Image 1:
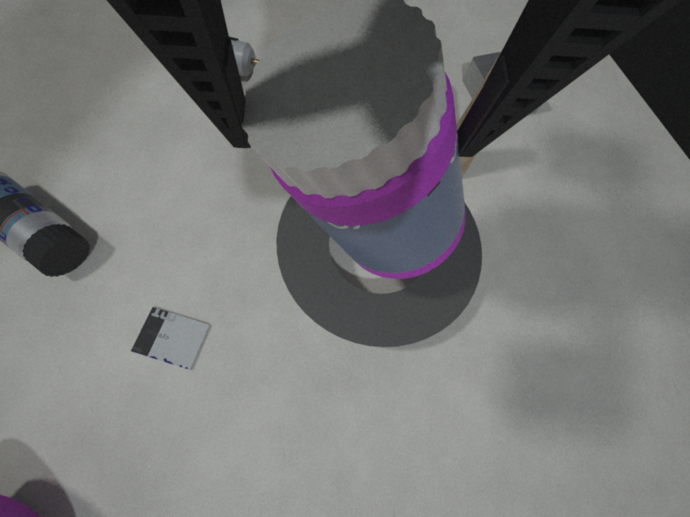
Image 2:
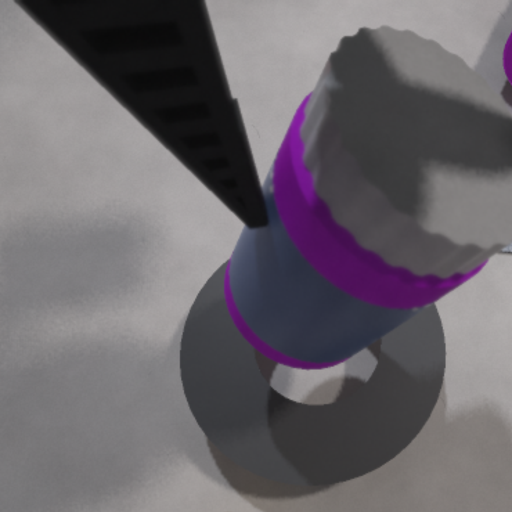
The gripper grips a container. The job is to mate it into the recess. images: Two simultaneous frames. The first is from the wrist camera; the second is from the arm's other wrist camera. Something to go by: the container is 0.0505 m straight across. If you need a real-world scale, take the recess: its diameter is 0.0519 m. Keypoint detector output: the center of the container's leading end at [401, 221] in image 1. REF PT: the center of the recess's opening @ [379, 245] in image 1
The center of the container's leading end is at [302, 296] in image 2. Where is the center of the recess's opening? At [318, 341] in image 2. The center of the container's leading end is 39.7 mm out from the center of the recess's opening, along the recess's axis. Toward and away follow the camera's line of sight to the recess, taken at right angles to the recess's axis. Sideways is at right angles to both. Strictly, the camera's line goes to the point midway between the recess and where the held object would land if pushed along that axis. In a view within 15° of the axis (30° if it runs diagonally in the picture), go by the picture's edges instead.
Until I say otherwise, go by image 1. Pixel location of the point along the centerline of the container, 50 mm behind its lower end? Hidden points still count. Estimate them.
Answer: [367, 150]
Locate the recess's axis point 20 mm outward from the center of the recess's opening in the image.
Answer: [386, 228]
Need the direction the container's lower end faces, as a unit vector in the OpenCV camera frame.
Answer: [0.33, 0.33, 0.88]
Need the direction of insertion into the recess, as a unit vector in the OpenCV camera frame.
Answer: [-0.08, 0.34, 0.94]
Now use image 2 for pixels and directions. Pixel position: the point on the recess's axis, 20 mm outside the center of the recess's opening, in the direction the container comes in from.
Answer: [316, 327]
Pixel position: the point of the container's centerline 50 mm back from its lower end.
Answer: [374, 214]
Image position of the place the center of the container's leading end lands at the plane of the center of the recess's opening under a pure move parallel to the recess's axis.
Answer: [309, 329]
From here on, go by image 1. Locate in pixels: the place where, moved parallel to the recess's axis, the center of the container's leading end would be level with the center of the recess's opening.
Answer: [384, 255]
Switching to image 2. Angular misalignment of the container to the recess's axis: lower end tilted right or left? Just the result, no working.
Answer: left
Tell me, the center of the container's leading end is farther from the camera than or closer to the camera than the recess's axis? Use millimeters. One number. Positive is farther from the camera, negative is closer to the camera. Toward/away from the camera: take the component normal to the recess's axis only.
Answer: 5.5
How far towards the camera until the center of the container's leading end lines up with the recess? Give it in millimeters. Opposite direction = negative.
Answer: 5.5
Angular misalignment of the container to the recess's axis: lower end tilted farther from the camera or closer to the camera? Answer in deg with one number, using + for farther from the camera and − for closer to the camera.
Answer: -0.4
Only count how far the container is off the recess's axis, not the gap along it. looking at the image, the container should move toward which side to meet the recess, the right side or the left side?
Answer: the right side
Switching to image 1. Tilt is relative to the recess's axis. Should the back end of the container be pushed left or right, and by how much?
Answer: Right, 21.7°
